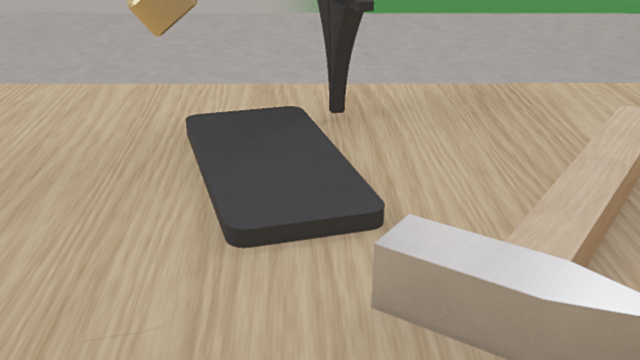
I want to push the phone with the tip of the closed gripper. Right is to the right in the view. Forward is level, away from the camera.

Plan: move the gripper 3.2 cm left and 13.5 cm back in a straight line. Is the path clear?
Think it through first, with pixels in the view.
Path of the gripper's tip: (336, 112) to (275, 205)
Height above the table: 0.4 cm to 0.4 cm
After 3.7 cm, a finger hits the phone at (316, 124).
Answer: No
